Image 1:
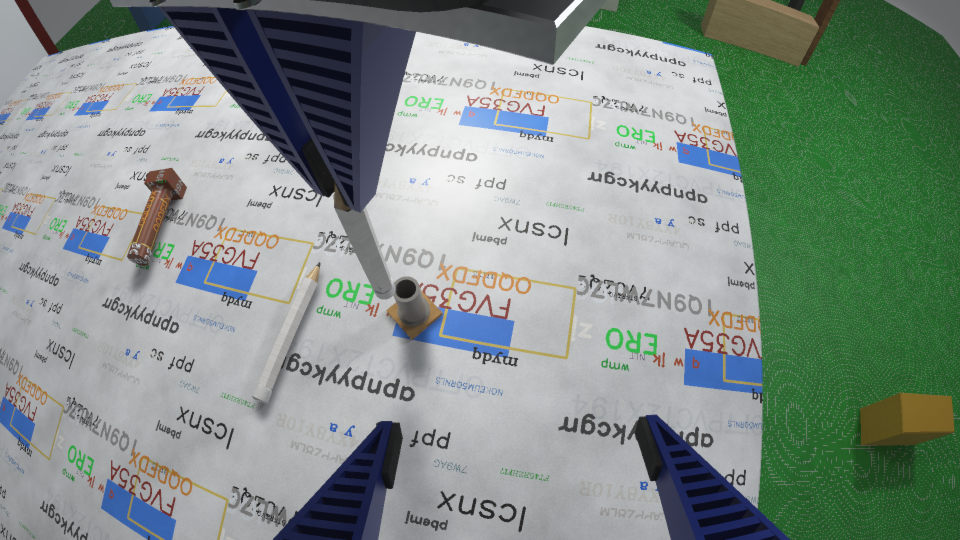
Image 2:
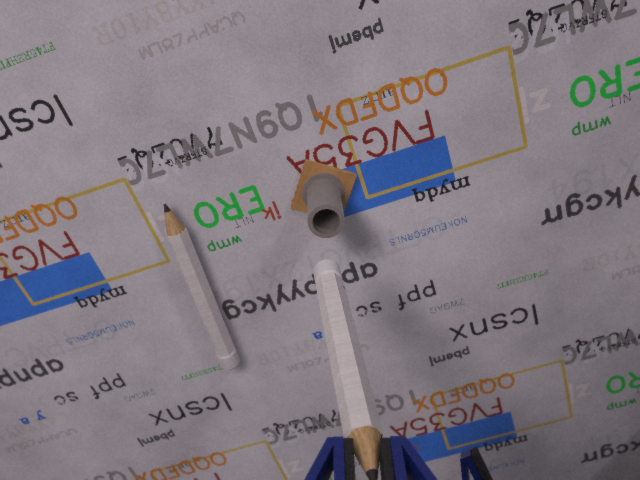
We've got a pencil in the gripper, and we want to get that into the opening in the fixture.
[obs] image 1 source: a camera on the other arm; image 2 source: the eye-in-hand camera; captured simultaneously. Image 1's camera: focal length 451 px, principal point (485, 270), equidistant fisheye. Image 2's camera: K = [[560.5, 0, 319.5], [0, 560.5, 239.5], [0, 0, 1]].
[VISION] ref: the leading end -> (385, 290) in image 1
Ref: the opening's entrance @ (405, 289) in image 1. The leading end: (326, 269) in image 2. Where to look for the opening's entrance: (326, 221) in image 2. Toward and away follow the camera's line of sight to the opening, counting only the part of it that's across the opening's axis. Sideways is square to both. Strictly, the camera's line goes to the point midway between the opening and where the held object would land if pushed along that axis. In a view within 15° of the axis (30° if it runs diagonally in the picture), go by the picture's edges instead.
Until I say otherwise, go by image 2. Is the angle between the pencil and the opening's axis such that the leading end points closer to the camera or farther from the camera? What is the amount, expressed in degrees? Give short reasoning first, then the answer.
If it were straight, the pencil would be seen about 31° from end-on
It's seen about 34° from end-on
Its rear end leans 34 - 31 = 3° farther from the camera, so its leading end points closer to the camera
Answer: closer, 3 deg
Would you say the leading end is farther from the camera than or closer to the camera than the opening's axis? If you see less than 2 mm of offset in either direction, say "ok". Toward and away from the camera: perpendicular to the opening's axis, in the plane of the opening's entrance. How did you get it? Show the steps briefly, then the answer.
Image 2: leading end at (326, 269), opening at (326, 221)
Image 1: leading end at (385, 290), opening at (405, 289)
Let g be the gap along the axis, d the offset away from image 2's camera, and s the offset to the right in image 2
s ≈ -1.6 mm
In image 2 it looks 17.2 mm out along the axis: 0.44 g + 0.9 d + 0.01 s = 17.2
In image 1 it looks 2.7 mm out along the axis: 0.46 g - 0.6 d - 0.66 s = 2.7
Solving: g = 17.4 mm, d = 10.6 mm
Answer: farther
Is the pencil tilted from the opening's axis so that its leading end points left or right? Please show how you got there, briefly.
Leading end at (326, 269)
50 mm back along its center line: (347, 363)
If it were straight, that would be at (333, 358)
The difference has a component of 13.0 px right
At about 3.49 px/mm, that's 13.0 / 3.49 = 3.7 mm
Its rear end leans asin(3.7 / 50) = 4° that way, so its leading end points left
Answer: left
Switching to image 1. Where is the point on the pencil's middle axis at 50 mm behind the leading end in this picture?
(363, 239)
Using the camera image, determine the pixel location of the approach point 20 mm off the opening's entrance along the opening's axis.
(398, 270)
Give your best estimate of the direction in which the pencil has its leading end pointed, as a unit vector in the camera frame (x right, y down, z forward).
[-0.04, 0.40, 0.91]
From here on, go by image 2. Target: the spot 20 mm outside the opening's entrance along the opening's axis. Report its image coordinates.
(328, 246)
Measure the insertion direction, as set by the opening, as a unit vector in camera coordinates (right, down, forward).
[-0.03, -0.46, 0.89]
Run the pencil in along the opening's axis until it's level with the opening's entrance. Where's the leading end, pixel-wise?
(324, 246)
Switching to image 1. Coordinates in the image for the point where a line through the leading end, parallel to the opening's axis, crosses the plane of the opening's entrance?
(392, 305)
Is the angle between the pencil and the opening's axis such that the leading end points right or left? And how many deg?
left, 1 deg
